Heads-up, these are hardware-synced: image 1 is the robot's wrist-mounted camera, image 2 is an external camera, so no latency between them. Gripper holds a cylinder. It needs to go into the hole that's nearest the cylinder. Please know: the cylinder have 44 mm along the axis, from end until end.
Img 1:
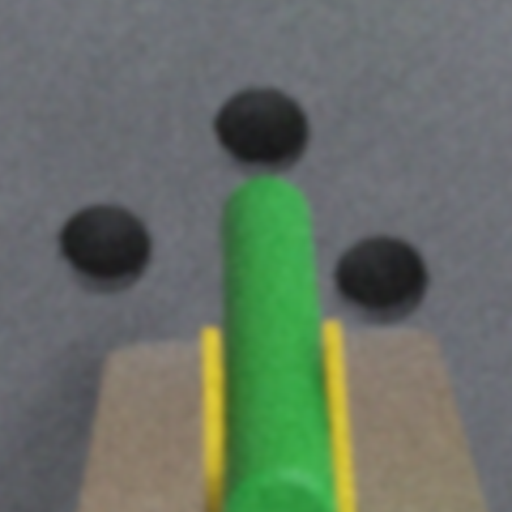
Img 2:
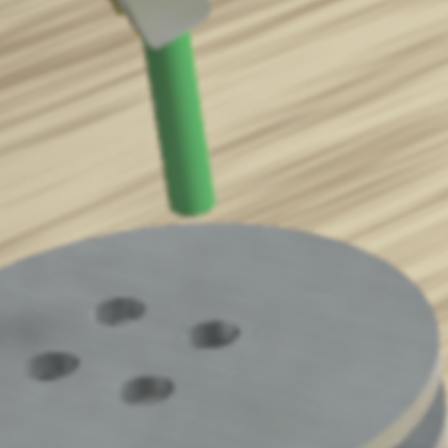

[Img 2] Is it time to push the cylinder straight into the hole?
Yes. It's lined up and straight, so guide it straight in.

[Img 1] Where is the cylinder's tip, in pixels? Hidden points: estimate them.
(265, 217)

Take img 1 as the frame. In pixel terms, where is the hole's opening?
(260, 132)

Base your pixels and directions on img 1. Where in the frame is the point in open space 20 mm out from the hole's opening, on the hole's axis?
(265, 230)

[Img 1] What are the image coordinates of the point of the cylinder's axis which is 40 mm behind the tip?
(279, 489)

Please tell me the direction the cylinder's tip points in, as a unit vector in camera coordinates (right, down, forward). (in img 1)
[-0.04, -0.21, 0.98]

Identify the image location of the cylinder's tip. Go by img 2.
(192, 207)

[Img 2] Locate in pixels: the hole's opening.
(212, 334)

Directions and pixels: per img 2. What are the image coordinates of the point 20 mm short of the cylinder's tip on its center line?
(169, 56)

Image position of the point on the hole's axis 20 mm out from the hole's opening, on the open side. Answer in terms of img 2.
(189, 191)

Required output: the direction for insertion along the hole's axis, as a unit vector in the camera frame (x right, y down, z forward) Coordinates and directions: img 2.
[0.04, 0.79, 0.61]

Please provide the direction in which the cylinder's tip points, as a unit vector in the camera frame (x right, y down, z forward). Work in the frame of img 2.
[0.04, 0.79, 0.61]

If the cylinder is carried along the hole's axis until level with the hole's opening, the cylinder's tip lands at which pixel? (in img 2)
(212, 334)

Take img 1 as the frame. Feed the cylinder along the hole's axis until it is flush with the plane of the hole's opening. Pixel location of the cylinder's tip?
(260, 131)

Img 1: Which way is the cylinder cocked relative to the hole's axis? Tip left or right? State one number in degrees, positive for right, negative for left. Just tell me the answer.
0
